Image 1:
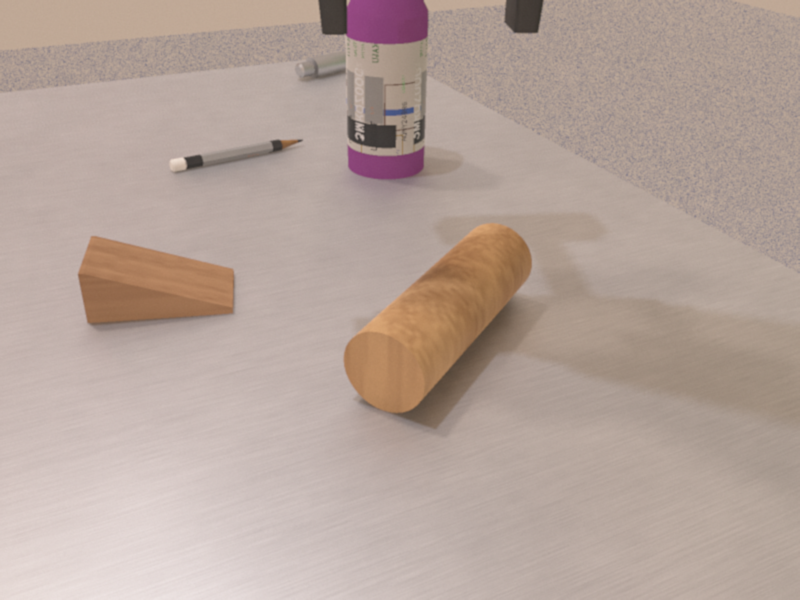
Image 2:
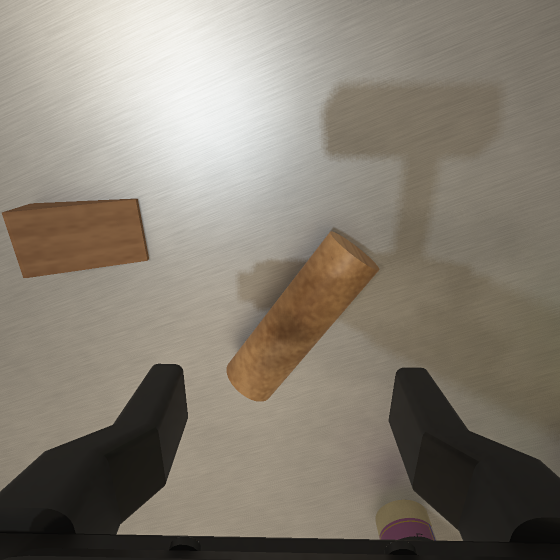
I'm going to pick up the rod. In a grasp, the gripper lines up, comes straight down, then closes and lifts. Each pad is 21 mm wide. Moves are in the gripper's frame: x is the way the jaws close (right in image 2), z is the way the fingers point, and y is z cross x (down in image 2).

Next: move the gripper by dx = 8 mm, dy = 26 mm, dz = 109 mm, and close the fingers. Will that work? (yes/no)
yes
